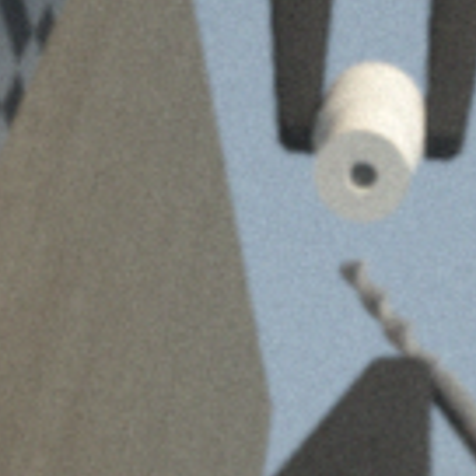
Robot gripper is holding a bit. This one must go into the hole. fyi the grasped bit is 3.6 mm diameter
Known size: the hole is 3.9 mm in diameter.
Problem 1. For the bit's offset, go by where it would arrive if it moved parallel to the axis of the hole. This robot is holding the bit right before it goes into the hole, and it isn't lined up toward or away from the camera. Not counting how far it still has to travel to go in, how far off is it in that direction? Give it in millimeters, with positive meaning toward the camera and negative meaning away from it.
-3.5 mm
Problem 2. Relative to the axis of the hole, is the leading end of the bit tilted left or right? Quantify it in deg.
19 degrees left
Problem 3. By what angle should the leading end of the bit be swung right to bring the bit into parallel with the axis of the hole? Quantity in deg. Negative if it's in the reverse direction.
+19
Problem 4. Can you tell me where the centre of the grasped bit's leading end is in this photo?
(352, 266)
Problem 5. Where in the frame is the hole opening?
(361, 176)
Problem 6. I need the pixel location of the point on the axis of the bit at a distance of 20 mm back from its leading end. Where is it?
(402, 333)
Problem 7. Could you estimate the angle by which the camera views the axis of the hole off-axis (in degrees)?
18
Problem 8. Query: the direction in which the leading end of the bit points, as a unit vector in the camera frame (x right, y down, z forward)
[-0.34, -0.46, 0.82]
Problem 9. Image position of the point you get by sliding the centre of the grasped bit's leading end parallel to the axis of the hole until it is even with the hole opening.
(362, 201)
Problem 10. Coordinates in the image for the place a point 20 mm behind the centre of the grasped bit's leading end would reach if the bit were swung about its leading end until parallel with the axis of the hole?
(341, 333)
